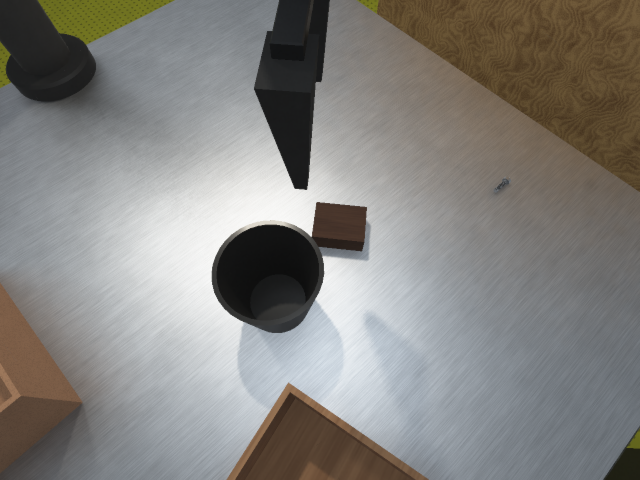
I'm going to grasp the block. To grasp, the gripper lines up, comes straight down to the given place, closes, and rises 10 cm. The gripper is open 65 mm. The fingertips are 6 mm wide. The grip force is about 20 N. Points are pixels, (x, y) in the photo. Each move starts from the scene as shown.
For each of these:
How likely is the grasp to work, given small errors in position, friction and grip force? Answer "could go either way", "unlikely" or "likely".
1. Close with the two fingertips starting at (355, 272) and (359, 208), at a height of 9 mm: likely
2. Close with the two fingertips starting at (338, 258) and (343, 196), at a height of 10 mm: likely
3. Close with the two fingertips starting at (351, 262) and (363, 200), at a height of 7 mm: likely
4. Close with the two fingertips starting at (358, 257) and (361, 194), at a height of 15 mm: likely
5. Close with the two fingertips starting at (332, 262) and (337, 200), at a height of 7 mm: likely
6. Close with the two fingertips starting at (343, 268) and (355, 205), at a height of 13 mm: likely
